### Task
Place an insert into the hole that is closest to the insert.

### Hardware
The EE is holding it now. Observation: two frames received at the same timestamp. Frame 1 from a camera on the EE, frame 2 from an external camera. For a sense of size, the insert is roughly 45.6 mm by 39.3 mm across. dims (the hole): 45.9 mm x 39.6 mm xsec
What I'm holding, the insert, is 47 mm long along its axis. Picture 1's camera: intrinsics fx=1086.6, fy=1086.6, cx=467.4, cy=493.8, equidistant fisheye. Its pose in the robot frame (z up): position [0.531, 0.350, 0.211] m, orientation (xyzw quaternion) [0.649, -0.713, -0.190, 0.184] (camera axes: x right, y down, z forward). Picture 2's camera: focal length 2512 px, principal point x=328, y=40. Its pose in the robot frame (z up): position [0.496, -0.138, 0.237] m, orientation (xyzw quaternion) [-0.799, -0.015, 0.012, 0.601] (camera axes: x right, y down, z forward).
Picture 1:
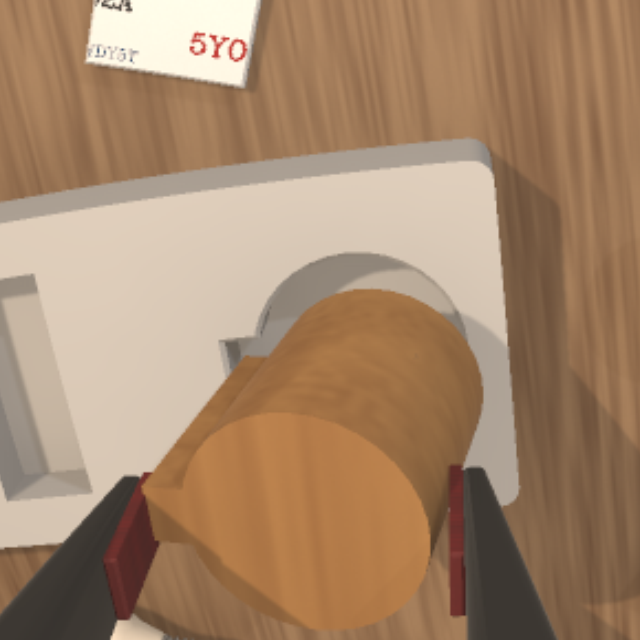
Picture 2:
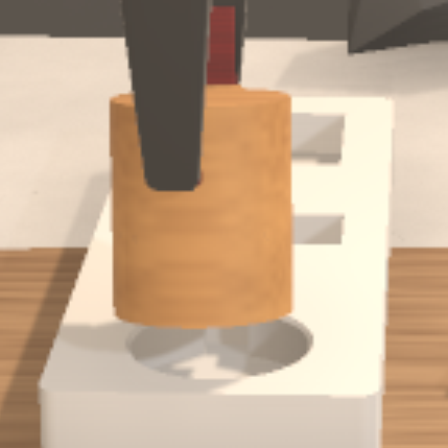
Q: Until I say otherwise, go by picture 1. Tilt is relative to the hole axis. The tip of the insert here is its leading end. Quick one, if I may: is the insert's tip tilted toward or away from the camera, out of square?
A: Toward
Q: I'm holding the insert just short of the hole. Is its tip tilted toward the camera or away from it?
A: Toward the camera.
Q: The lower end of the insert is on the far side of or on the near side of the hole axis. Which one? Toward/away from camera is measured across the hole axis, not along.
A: Far side
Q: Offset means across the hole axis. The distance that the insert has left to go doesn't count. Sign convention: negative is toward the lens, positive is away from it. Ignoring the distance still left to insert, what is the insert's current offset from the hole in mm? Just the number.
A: 1.9
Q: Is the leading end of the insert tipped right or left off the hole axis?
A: Right
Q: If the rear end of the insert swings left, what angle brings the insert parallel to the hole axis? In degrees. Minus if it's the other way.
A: -10
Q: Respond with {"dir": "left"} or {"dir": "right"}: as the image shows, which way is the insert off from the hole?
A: {"dir": "right"}
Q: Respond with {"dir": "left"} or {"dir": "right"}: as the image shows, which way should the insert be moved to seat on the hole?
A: {"dir": "left"}
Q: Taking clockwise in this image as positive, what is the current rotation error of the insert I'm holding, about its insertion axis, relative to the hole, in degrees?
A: +4°
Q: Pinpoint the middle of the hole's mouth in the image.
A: x=360, y=355
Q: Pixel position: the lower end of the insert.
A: x=378, y=386
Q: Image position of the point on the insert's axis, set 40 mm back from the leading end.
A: x=315, y=503
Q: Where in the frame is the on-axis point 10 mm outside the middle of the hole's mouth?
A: x=356, y=376
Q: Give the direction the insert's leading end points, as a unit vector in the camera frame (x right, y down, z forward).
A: [0.18, -0.53, 0.83]
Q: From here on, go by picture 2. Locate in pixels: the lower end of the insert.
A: x=203, y=310
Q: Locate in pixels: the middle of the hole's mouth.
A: x=219, y=341
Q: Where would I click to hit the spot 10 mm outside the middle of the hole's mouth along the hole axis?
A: x=219, y=298
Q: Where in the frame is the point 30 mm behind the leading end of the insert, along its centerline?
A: x=201, y=174
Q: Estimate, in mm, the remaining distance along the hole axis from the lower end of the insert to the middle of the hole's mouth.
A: 8.7 mm
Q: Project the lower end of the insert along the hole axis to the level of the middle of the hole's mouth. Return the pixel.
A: x=204, y=347
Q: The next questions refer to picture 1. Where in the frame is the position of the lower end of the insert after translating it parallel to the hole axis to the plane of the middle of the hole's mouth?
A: x=381, y=367
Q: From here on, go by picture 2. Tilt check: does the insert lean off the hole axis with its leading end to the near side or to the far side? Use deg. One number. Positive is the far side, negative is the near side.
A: -11
